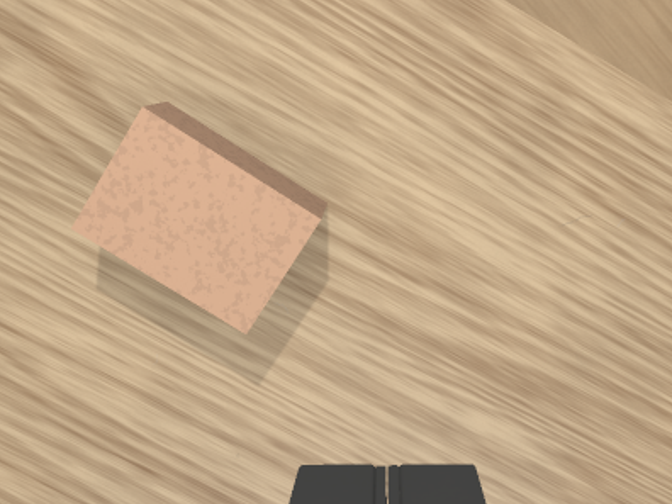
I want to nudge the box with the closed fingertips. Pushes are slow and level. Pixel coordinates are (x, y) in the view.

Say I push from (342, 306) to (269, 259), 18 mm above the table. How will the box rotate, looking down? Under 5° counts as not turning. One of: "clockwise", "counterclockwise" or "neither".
neither
